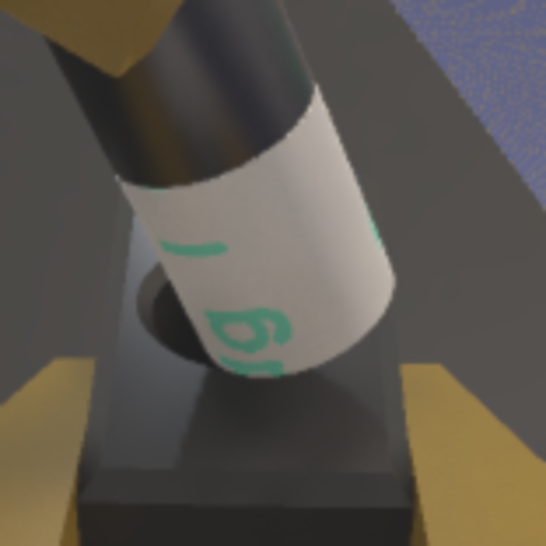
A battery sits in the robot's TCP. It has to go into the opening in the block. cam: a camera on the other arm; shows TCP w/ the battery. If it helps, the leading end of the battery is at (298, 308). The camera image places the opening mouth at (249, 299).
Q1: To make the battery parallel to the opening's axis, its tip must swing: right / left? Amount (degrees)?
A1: 22° left

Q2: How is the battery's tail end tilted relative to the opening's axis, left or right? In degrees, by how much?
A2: 22° left

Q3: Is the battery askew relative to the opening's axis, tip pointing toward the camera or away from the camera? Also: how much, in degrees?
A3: 2° away

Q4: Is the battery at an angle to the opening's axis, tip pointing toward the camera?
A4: No

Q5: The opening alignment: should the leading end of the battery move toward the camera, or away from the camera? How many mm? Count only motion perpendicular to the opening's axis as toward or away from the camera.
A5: 9 mm away

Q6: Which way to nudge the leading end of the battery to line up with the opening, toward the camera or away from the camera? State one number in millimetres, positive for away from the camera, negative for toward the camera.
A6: 9
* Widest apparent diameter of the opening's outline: 196 px
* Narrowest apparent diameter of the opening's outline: 117 px
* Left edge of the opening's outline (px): (151, 296)
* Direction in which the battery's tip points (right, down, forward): [0.38, 0.73, 0.57]
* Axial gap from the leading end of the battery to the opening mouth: 6 mm
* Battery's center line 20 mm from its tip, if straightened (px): (304, 142)
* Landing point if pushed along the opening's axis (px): (296, 353)
